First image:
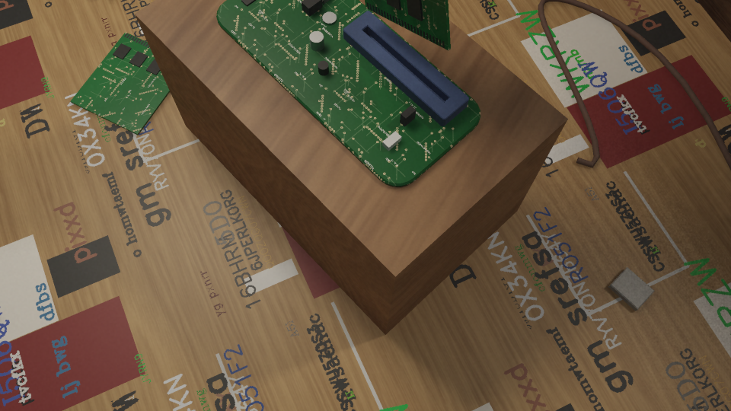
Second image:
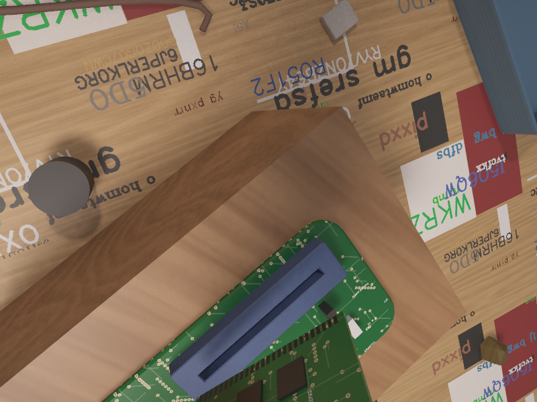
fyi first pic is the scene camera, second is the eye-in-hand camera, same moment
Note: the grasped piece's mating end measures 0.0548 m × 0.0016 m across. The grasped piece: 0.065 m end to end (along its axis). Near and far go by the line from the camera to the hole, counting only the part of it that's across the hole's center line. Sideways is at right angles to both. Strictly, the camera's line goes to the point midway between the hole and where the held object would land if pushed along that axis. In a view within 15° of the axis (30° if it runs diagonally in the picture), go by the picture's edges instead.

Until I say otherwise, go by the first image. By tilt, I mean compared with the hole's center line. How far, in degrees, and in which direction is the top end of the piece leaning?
10° to the left
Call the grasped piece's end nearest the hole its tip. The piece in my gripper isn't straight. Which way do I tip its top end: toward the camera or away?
Toward the camera.
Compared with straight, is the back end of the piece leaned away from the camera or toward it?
Away from the camera
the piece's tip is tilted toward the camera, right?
yes
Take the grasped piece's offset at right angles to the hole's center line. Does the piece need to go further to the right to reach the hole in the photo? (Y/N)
Y
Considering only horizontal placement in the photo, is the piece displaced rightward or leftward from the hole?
It's displaced leftward.
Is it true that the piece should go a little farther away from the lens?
No
